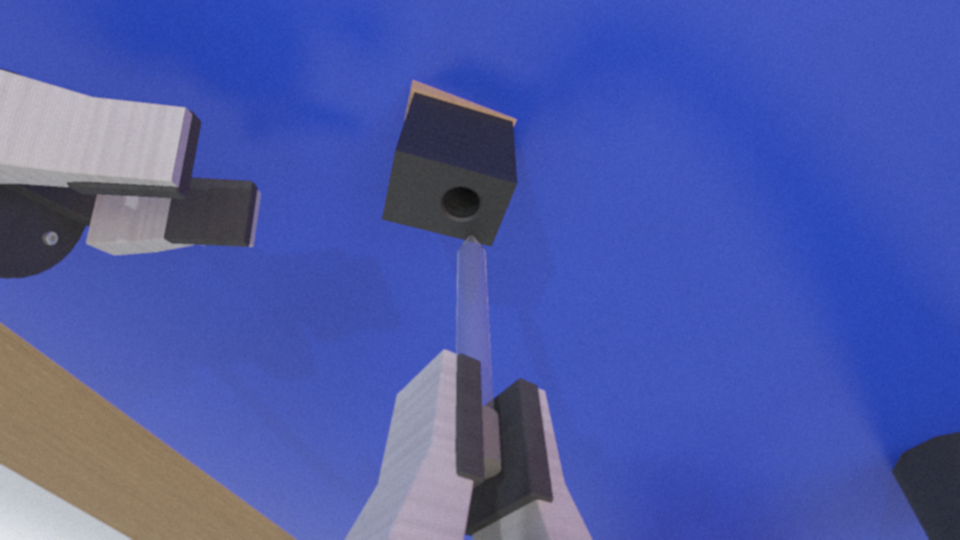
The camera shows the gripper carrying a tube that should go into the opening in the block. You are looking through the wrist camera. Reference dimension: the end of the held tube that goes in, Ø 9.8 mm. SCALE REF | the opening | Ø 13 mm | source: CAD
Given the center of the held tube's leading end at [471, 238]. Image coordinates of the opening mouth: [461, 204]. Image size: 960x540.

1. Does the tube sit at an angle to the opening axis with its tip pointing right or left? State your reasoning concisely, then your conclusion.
Tip at [471, 238]
50 mm back along its center line: [473, 345]
If it were straight, that would be at [465, 345]
The difference has a component of 8.2 px right
At about 3.49 px/mm, that's 8.2 / 3.49 = 2.3 mm
Its back end leans asin(2.3 / 50) = 3° that way, so its tip points left
=> Left

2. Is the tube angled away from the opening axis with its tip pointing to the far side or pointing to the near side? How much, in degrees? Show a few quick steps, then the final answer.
Tip at [471, 238]
50 mm back along its center line: [473, 345]
If it were straight, that would be at [465, 345]
The difference has a component of 0.6 px to the near side
At about 2.21 px/mm, that's 0.6 / 2.21 = 0.3 mm
Its back end leans asin(0.3 / 50) = 0° that way
=> 0°

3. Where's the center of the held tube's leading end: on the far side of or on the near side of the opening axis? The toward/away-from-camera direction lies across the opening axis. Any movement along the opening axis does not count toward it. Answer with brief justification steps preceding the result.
Tip at [471, 238], opening at [461, 204]
Gap along the axis ≈ 0.2 mm
Pushed straight in, it lands at [471, 237]
Its miss has a component of 32.5 px to the far side
Scale that way ≈ 2.28 px/mm
Offset = 32.5 / 2.28 = 14.3 mm
=> Far side
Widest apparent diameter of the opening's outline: 37 px
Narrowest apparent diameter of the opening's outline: 31 px
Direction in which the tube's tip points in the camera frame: [-0.03, -0.67, 0.74]
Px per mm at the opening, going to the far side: 2.4
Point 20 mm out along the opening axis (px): [458, 240]
